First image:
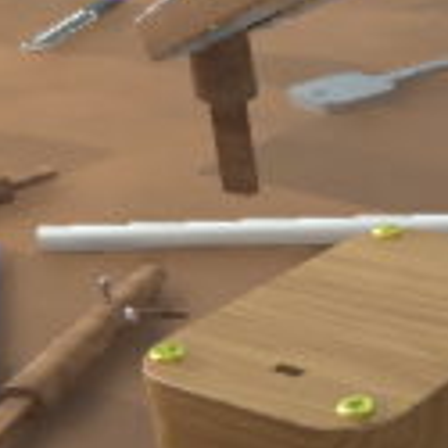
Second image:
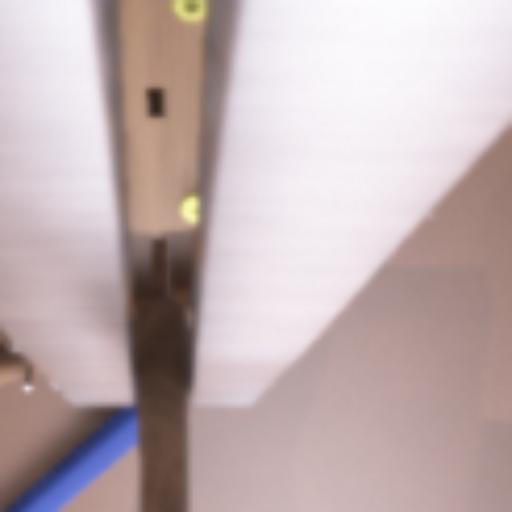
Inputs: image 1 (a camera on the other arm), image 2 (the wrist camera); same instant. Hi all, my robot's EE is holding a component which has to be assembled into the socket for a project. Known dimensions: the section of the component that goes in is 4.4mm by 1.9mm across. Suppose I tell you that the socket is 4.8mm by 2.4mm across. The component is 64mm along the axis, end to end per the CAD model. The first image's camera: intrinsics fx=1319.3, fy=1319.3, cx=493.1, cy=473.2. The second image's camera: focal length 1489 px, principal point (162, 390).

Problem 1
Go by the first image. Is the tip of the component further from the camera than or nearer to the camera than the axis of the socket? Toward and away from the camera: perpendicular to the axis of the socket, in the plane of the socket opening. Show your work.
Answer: The first image: leading end at (241, 192), socket at (288, 370)
The second image: leading end at (160, 251), socket at (155, 103)
Let g be the gap along the axis, d the offset away from the first image's camera, and s the offset to the right in the first image
s ≈ -2.7 mm
In the first image it looks 23.1 mm out along the axis: 0.9 g + 0.44 d = 23.1
In the second image it looks 0.7 mm across the axis (right is positive): -0.68 d - 0.73 s = 0.7
Solving: g = 24.8 mm, d = 1.9 mm
Final answer: Further
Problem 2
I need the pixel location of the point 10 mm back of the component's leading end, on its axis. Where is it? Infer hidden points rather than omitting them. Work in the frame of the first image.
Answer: (229, 114)
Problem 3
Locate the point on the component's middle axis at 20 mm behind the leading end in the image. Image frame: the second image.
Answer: (162, 371)
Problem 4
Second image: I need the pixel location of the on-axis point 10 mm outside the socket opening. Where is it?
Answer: (155, 151)
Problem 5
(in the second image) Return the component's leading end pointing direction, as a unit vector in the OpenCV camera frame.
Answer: [-0.01, -0.74, 0.67]
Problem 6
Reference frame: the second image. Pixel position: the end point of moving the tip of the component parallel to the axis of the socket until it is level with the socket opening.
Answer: (161, 123)
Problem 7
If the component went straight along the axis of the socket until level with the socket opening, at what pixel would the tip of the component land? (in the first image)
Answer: (267, 366)
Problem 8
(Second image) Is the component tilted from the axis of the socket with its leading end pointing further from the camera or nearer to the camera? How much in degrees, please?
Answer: 0°
